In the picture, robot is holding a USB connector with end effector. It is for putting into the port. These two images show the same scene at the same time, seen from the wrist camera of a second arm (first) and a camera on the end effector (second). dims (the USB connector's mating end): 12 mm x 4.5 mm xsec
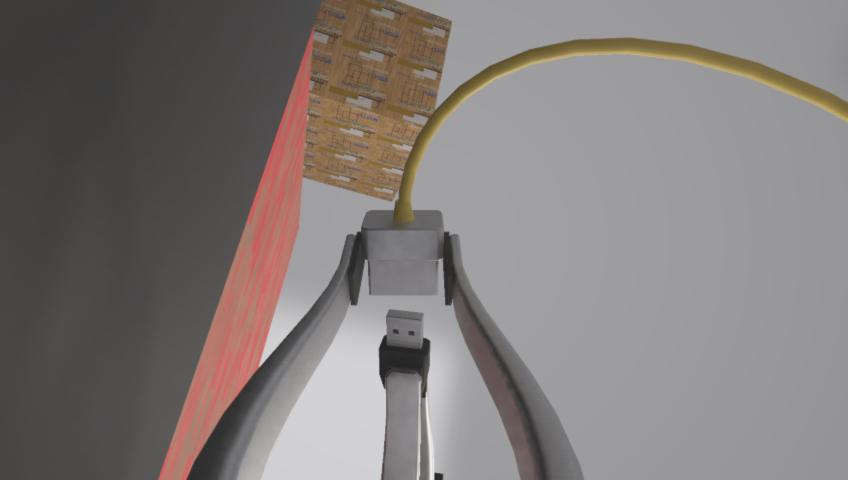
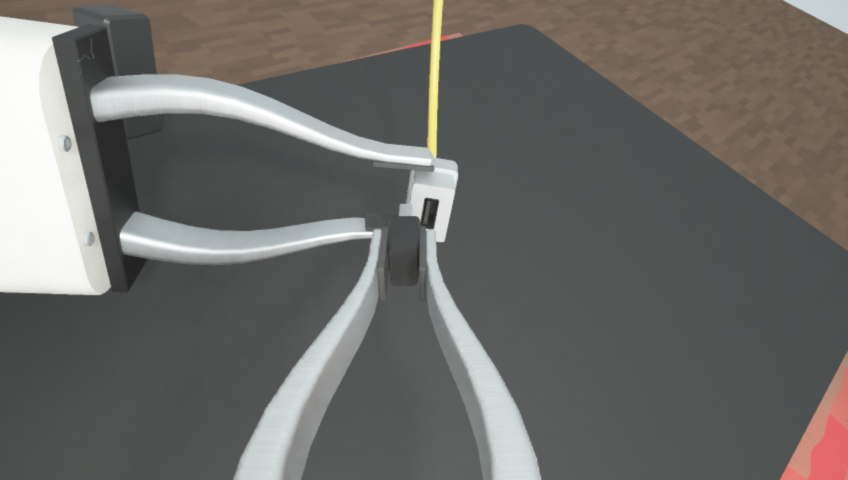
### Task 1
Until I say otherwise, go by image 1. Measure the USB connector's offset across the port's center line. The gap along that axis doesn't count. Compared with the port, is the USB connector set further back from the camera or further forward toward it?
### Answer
Further forward

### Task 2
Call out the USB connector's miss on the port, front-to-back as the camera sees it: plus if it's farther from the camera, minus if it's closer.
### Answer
-8.2 mm

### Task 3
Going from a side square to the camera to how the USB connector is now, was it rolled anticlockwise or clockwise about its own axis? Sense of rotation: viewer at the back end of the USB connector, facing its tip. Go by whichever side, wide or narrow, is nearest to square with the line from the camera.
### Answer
anticlockwise

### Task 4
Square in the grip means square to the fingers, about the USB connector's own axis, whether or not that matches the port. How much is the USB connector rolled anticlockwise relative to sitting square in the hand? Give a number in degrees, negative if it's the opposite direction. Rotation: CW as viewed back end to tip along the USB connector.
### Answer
0

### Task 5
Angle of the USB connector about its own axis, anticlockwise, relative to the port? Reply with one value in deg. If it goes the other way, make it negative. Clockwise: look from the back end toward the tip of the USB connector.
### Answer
+9

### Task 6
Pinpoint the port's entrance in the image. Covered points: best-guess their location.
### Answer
(404, 284)

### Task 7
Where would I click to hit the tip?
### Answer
(405, 314)

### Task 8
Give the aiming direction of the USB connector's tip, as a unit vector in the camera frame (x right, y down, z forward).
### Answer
[0.02, -0.91, -0.42]

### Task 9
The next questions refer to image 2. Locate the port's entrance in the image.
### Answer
(429, 213)

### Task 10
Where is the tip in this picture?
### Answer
(406, 218)

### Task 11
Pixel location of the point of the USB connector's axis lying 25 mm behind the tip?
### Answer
(404, 258)

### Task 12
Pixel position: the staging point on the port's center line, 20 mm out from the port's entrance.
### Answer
(427, 242)

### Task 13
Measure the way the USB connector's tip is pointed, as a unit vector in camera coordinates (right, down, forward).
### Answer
[0.00, -0.55, 0.84]

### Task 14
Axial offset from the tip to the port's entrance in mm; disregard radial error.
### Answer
6.8 mm

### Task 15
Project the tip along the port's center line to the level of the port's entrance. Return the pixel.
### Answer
(407, 209)

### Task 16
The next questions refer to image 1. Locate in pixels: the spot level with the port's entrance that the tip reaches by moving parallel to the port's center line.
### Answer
(404, 296)
